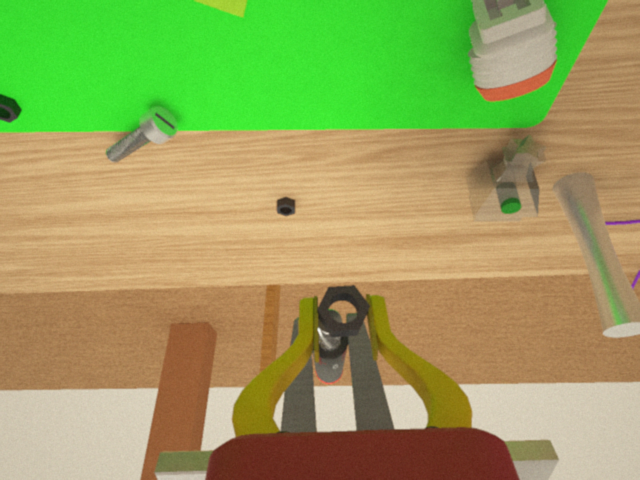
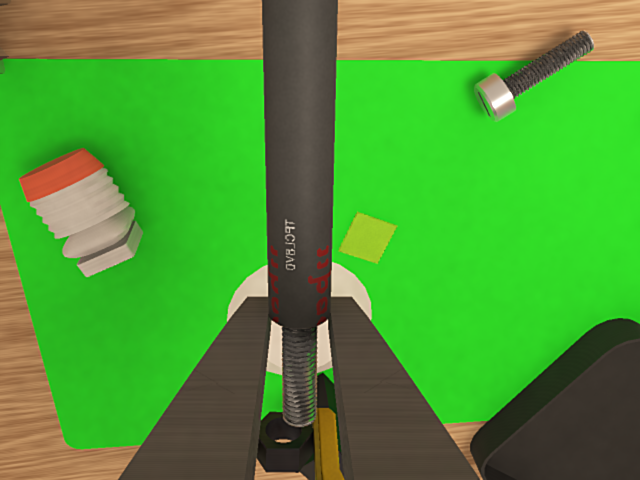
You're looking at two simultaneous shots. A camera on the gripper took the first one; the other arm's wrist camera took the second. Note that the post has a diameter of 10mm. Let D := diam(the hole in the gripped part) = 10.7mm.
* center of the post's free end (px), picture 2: (299, 416)
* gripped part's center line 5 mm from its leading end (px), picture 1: (343, 310)
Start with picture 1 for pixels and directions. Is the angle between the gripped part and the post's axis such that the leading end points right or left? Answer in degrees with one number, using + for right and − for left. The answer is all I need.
-1.6
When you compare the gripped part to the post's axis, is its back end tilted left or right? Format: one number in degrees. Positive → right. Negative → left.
1.6
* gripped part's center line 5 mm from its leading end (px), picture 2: (283, 442)
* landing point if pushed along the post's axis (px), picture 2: (283, 415)
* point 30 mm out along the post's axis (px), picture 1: (329, 296)
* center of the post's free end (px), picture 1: (329, 321)
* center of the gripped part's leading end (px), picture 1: (342, 314)
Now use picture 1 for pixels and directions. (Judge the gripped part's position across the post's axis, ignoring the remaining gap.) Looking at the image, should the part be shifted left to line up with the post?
Yes
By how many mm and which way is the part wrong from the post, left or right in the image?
4.6 mm right
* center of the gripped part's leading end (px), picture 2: (283, 429)
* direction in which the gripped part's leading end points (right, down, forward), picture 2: [0.05, -0.93, -0.37]
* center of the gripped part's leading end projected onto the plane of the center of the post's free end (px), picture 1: (341, 318)
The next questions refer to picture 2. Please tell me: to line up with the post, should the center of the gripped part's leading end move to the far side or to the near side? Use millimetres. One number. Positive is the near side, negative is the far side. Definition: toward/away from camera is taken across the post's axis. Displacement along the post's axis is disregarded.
0.7
